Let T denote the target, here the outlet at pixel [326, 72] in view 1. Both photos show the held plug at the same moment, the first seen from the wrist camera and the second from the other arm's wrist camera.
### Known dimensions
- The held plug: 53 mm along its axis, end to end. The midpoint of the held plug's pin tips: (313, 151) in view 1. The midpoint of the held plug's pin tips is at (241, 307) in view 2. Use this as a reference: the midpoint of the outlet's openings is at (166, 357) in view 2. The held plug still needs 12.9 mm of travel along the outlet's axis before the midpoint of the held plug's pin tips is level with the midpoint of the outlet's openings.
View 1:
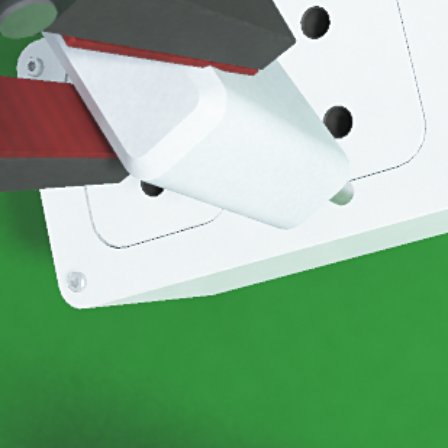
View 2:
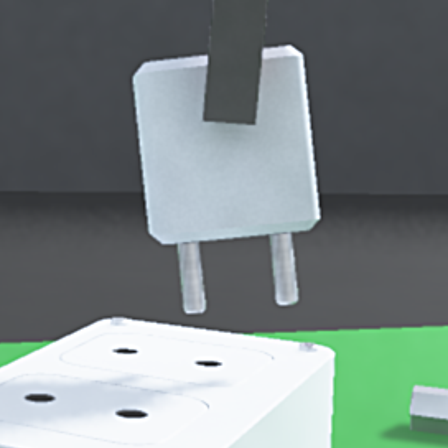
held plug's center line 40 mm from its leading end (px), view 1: (173, 75)
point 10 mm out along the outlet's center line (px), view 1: (300, 62)
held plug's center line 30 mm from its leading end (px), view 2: (226, 164)
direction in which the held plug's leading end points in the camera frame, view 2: [0.11, 0.99, 0.00]
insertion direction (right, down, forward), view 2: [0.00, 0.99, 0.12]
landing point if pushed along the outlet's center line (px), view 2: (239, 367)
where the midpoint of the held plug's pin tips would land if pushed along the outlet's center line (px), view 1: (346, 157)

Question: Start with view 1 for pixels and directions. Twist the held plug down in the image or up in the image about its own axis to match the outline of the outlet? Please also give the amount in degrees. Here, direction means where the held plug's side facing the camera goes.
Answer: down, 26°

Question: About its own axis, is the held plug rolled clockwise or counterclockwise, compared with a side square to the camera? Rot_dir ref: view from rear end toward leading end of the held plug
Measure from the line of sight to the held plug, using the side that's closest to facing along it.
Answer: clockwise

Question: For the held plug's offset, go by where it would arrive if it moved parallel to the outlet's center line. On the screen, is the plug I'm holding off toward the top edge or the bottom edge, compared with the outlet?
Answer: bottom

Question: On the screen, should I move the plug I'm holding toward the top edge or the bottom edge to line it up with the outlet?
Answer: top

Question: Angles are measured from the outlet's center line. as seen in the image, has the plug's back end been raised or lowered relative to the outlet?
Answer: it's been raised.

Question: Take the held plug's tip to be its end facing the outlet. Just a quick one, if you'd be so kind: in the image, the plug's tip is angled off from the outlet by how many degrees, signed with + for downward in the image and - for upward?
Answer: +9°

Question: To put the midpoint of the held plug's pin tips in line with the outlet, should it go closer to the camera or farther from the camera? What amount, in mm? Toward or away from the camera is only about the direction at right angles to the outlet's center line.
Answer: farther, 8 mm

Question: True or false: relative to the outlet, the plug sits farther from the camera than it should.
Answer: False

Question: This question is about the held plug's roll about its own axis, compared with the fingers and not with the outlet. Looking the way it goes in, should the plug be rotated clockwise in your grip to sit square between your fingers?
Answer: Yes

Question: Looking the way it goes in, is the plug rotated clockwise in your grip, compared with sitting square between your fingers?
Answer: No
